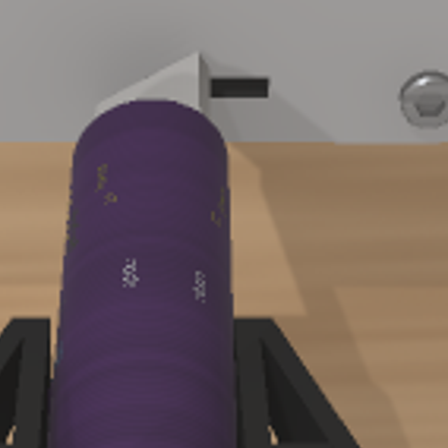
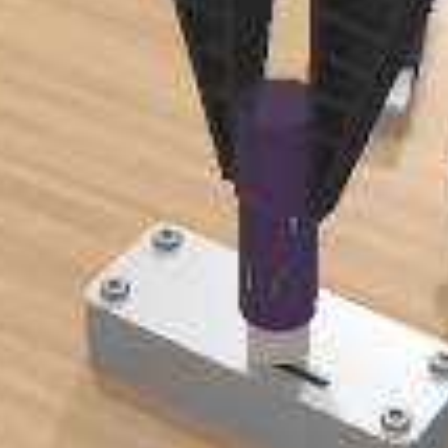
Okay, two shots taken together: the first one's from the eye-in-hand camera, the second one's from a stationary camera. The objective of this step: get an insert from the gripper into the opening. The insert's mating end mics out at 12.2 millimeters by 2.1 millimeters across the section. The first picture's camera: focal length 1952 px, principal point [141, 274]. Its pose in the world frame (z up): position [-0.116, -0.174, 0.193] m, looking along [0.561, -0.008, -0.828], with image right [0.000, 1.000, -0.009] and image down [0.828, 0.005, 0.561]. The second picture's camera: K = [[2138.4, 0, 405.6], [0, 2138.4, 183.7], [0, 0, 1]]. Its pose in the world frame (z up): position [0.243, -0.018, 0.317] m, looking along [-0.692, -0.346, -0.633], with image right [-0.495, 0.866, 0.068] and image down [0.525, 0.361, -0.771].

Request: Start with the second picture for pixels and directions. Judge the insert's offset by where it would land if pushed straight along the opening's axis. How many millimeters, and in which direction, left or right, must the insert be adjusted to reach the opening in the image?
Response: 4.6 mm, right

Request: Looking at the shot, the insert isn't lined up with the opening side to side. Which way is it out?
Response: Left

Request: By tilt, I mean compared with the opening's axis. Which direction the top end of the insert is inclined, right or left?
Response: It is inclined to the left.

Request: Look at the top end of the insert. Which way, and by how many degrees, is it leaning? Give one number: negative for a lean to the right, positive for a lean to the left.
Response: +2°

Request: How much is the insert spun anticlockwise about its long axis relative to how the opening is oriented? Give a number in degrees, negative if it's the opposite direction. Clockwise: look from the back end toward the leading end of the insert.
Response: 31

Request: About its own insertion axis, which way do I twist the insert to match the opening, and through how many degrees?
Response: Clockwise, through 31 degrees.

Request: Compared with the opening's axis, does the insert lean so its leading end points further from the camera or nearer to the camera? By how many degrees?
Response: Further, 1 degree

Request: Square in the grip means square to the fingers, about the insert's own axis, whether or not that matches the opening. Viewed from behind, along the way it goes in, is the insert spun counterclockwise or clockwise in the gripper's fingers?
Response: counterclockwise

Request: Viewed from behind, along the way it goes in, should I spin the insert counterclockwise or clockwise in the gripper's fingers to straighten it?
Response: clockwise

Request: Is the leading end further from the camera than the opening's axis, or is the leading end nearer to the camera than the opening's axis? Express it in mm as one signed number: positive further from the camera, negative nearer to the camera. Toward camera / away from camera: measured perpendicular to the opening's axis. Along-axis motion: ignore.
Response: 3.2

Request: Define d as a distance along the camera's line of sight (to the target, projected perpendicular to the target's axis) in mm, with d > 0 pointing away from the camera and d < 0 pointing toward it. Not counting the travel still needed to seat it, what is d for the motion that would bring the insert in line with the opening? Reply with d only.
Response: -3.2

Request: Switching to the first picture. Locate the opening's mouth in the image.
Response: [207, 87]

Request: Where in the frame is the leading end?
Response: [152, 84]

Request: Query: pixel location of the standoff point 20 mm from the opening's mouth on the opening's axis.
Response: [211, 191]

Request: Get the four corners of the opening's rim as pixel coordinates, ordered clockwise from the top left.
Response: [145, 76], [269, 77], [268, 98], [145, 98]

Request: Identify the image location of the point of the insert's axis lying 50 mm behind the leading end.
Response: [143, 402]

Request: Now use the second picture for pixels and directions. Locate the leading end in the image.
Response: [278, 359]

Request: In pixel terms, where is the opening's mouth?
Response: [300, 373]

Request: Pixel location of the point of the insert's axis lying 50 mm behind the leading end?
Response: [278, 168]

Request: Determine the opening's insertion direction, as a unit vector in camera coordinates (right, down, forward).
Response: [-0.07, 0.77, 0.63]

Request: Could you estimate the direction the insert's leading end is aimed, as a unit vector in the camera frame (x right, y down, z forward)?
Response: [-0.04, 0.76, 0.65]

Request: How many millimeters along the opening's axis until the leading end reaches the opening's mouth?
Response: 0.3 mm

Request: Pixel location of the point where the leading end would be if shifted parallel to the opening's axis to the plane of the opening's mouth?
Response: [277, 361]

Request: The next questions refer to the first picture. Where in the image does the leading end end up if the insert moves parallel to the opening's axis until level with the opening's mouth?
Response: [152, 83]
